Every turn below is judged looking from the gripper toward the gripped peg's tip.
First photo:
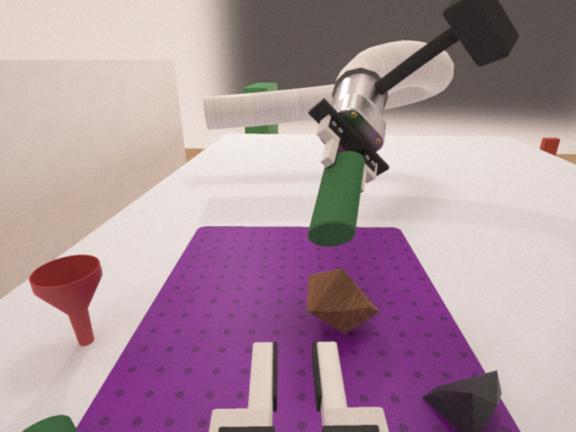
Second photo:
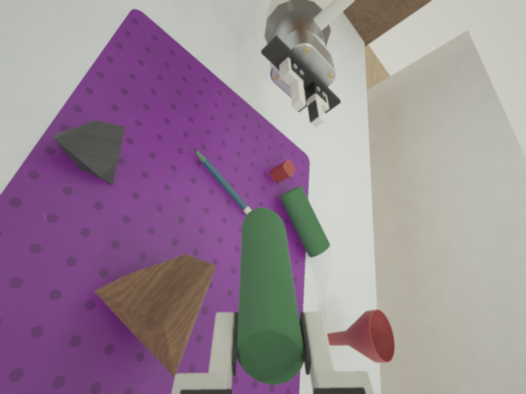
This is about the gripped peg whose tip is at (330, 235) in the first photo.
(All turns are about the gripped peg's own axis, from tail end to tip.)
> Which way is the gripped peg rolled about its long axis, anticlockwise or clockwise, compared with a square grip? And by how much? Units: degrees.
anticlockwise, 11.1°
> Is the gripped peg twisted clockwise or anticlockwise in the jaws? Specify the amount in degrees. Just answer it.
anticlockwise, 11.1°
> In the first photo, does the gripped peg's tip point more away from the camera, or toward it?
toward
